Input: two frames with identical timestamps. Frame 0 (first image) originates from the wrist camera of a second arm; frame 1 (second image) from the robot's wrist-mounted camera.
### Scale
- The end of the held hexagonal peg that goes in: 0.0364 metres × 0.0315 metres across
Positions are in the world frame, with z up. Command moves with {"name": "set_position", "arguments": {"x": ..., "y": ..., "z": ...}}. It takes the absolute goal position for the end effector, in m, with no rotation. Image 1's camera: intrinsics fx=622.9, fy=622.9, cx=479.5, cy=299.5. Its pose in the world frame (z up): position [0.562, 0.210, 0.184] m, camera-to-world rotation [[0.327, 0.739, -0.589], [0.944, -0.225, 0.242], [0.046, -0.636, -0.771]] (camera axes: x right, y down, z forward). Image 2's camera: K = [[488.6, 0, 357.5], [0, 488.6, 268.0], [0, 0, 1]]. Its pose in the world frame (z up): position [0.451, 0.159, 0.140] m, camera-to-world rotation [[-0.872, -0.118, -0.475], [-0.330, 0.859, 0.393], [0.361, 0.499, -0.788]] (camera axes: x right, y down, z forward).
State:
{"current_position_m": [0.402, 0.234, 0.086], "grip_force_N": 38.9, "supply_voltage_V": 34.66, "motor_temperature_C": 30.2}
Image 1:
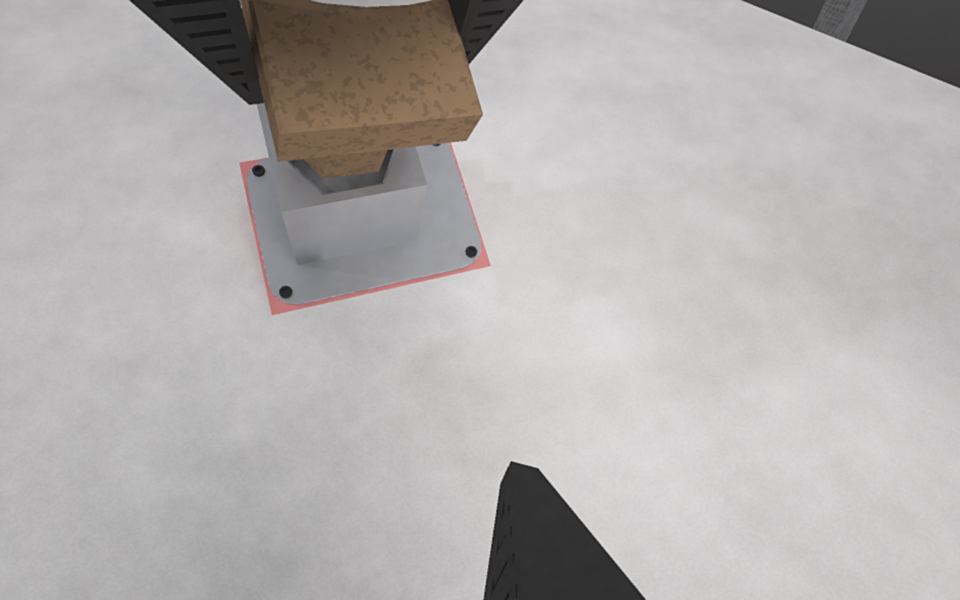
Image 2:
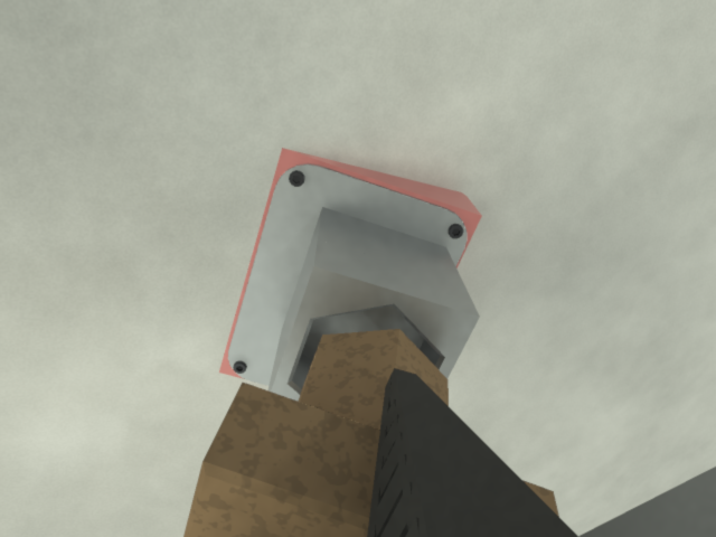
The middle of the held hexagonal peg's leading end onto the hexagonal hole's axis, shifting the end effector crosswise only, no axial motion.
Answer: {"name": "set_position", "arguments": {"x": 0.404, "y": 0.234, "z": 0.085}}
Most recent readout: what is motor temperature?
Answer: 30.2 C
